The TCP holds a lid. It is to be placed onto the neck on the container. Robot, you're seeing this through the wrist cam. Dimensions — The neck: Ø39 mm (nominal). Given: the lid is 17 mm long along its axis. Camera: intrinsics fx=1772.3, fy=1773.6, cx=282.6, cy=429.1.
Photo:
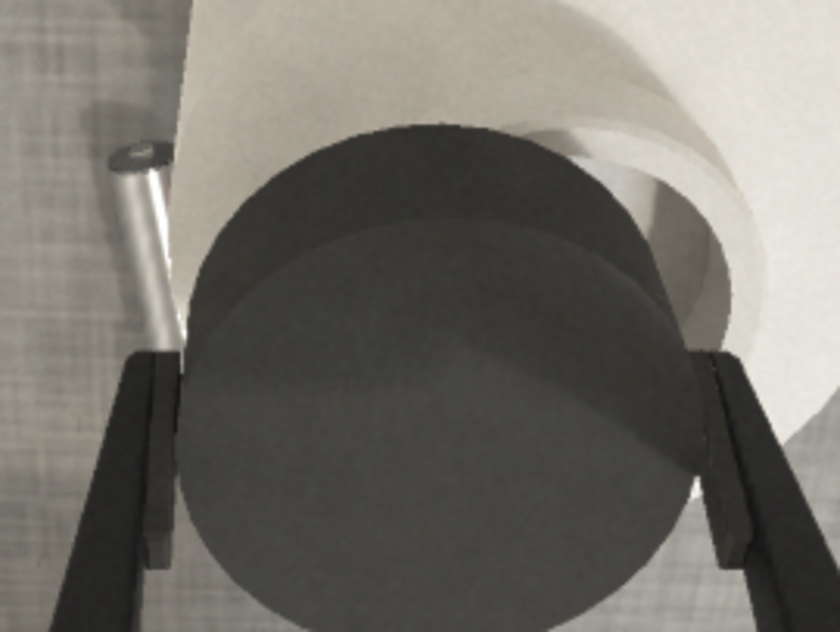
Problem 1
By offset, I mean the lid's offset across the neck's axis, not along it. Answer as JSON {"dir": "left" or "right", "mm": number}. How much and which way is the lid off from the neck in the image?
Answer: {"dir": "left", "mm": 12.1}
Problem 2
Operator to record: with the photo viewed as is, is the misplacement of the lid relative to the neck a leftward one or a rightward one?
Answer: Leftward
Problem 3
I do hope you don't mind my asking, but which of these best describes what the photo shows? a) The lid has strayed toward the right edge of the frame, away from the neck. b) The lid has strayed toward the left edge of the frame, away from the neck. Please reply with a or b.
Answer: b
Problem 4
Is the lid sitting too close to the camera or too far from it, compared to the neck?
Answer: Too close
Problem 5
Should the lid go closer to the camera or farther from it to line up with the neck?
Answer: Farther
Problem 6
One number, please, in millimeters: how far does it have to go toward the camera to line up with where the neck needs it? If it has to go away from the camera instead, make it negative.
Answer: -2.9 mm
